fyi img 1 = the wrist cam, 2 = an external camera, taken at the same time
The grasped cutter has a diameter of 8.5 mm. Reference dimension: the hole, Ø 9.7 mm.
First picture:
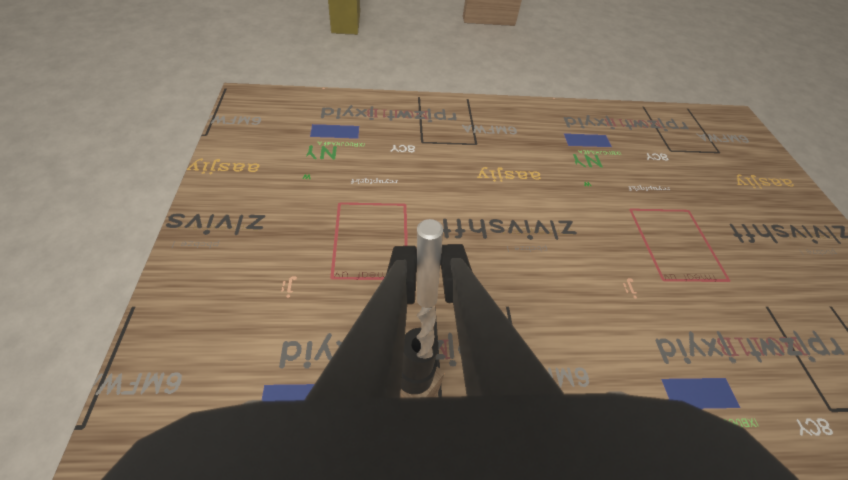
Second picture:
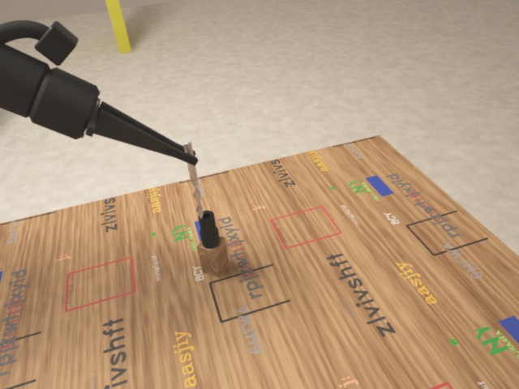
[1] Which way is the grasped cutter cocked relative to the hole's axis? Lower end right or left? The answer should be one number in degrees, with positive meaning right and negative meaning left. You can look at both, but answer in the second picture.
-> -0.6
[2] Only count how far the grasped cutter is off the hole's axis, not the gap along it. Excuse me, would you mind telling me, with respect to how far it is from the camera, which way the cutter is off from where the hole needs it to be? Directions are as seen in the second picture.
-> Too near the camera
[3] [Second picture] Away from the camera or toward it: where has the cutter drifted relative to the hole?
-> Toward it
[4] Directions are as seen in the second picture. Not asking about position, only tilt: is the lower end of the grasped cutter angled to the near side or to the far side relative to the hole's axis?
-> near side
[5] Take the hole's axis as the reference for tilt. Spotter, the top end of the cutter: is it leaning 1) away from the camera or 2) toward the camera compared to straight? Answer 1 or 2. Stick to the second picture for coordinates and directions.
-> 1
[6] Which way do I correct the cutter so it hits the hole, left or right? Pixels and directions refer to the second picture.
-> right
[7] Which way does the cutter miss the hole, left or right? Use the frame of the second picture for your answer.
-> left
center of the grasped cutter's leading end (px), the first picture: (424, 354)
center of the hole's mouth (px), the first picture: (420, 344)
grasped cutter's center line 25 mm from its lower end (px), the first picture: (425, 333)
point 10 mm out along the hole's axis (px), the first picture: (421, 336)
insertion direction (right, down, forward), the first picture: [-0.07, 0.60, 0.80]
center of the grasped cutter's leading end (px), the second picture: (200, 216)
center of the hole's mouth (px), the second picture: (206, 215)
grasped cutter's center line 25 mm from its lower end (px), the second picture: (197, 199)
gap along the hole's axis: 2.3 mm
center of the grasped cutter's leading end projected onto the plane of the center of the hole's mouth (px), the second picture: (201, 217)
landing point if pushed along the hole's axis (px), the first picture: (424, 356)
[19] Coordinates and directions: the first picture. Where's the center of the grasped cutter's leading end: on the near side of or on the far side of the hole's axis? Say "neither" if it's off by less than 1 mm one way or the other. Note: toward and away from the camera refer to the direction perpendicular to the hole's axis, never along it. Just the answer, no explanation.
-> near side
